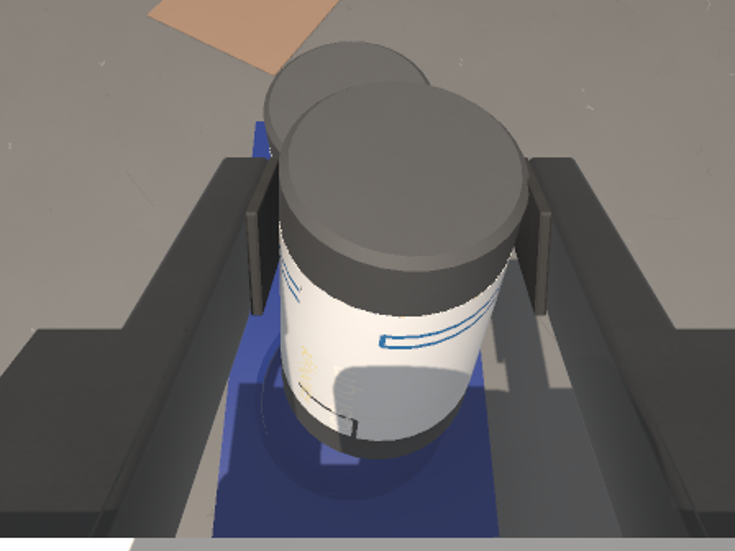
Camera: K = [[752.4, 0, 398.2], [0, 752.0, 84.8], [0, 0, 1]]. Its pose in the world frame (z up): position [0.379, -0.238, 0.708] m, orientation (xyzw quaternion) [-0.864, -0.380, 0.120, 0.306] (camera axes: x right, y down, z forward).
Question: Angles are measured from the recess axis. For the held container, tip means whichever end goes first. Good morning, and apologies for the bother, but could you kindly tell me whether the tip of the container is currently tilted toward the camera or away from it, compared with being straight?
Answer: Toward
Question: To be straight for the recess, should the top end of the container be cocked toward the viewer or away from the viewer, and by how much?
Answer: Toward the viewer, 10°
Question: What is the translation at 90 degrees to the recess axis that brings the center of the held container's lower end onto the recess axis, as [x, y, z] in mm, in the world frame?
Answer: [-6.2, -3.8, 0.0]
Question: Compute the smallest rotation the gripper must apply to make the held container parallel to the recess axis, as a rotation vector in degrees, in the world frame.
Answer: [10, 4, 0]
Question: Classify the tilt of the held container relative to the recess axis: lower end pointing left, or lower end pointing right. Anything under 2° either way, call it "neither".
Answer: Left
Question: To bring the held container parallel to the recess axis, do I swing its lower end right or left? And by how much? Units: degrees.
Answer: Right, 5°
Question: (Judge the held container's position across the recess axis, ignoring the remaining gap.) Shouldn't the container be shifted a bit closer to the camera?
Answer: No
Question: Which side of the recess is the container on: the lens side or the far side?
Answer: the lens side
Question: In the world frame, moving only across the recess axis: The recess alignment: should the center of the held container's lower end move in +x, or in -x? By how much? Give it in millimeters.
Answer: -x, 6.2 mm
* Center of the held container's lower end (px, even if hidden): (374, 366)
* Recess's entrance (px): (353, 390)
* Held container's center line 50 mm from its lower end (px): (389, 267)
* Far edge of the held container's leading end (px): (370, 292)
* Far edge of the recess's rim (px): (351, 302)
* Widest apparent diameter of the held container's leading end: 171 px
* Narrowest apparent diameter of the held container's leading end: 161 px
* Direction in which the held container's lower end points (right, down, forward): [-0.10, 0.74, 0.66]
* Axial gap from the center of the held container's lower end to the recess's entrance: 29.8 mm
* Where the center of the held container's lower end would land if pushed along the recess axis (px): (374, 396)
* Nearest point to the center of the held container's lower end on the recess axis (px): (351, 359)
